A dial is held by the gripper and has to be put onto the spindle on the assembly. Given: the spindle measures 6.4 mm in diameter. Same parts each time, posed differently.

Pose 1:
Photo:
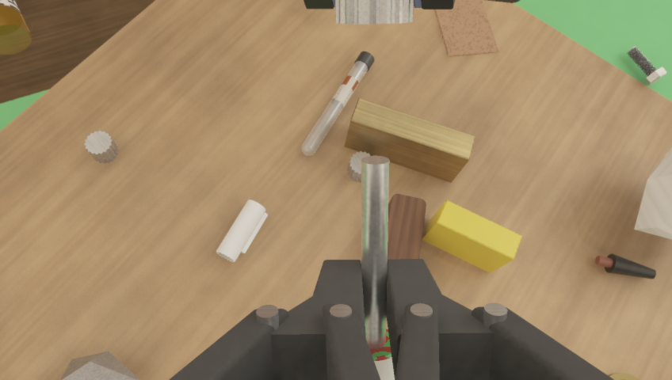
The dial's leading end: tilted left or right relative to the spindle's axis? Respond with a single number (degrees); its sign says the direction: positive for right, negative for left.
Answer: 0
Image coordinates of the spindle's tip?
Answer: (375, 160)
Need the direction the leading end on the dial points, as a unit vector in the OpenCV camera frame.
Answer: [0.02, 0.94, 0.34]

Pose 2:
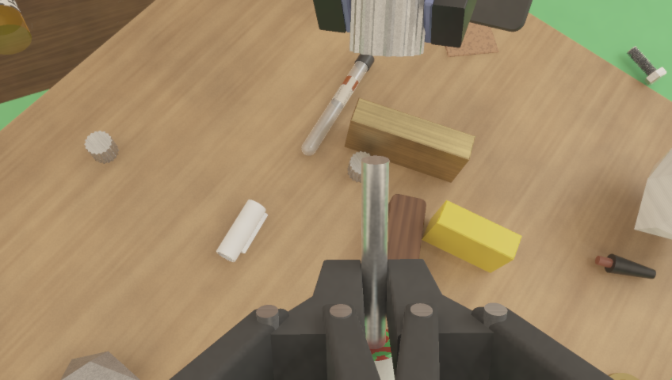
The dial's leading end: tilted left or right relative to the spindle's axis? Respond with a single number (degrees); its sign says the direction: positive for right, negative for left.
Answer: -3
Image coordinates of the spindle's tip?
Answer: (375, 160)
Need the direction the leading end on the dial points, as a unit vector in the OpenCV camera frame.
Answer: [-0.03, 0.92, 0.38]

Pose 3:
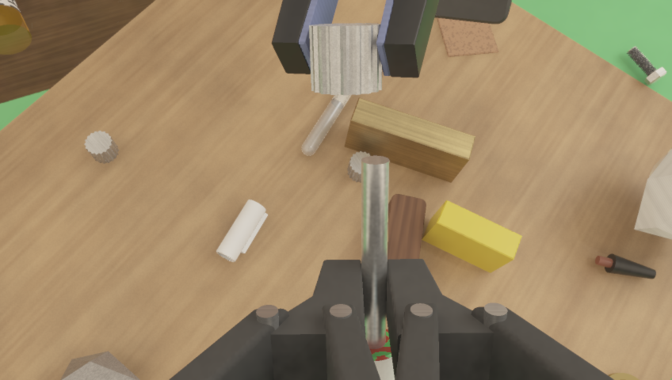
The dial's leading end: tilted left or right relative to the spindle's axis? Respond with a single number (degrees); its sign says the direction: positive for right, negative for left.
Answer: 0
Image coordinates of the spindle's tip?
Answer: (375, 160)
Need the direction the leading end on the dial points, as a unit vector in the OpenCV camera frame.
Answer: [0.02, 0.94, 0.34]

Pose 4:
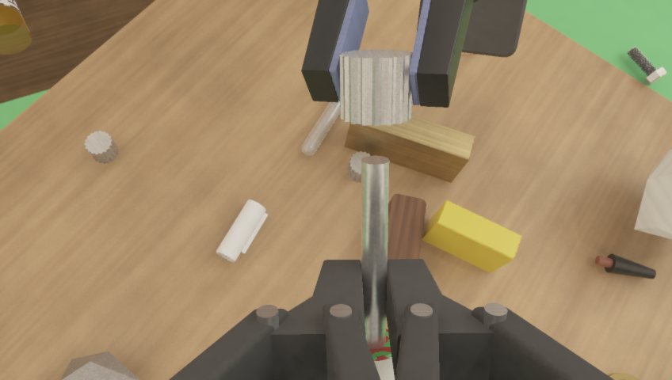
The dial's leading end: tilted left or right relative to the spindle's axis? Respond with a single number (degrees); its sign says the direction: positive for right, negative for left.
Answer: 0
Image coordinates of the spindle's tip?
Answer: (375, 160)
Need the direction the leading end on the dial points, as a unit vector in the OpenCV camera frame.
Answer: [0.02, 0.93, 0.37]

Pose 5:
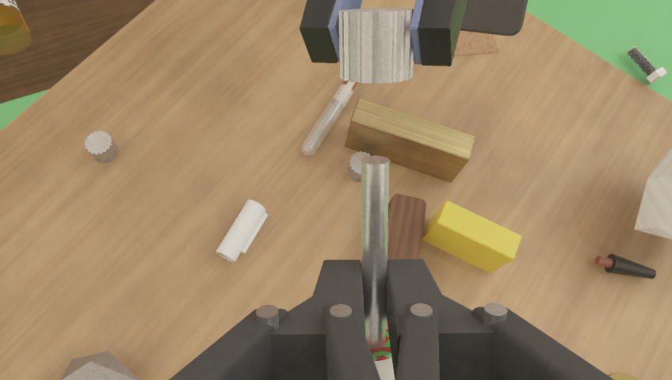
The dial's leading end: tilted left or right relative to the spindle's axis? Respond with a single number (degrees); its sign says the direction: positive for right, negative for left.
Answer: 0
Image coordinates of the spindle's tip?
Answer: (375, 160)
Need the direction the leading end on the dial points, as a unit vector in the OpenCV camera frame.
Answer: [0.02, 0.93, 0.37]

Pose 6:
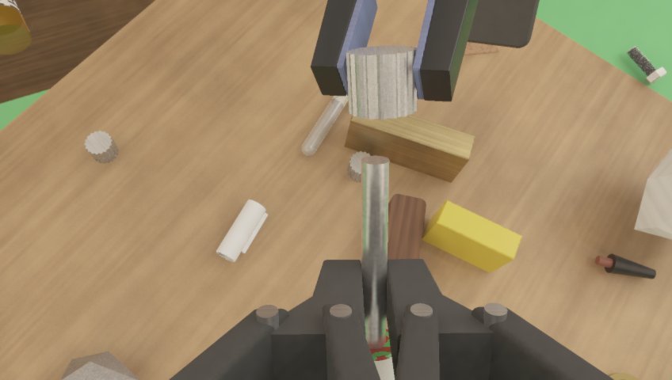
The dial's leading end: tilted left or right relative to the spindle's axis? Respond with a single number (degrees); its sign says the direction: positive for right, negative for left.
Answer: 2
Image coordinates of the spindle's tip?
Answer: (375, 160)
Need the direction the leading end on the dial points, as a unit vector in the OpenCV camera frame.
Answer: [0.06, 0.92, 0.38]

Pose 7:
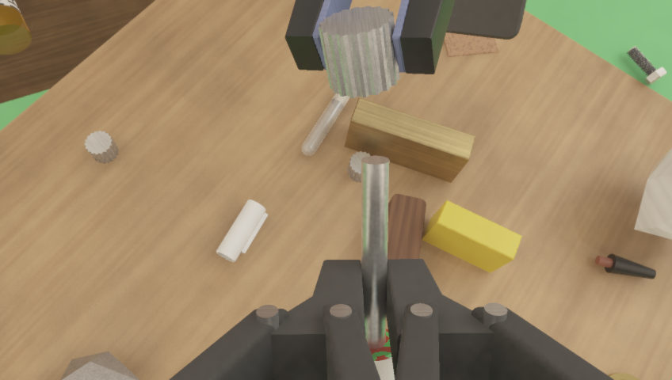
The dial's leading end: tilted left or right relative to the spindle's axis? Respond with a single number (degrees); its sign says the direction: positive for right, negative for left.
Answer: 8
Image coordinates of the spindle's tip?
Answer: (375, 160)
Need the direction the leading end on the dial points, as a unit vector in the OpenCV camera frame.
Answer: [0.17, 0.78, 0.61]

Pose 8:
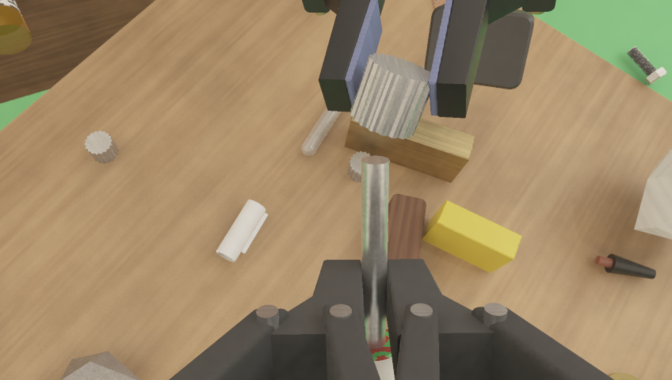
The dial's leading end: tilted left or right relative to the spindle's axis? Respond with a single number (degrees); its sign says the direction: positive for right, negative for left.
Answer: -19
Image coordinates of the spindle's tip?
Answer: (375, 160)
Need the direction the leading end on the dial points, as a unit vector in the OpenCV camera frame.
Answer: [-0.29, 0.83, 0.48]
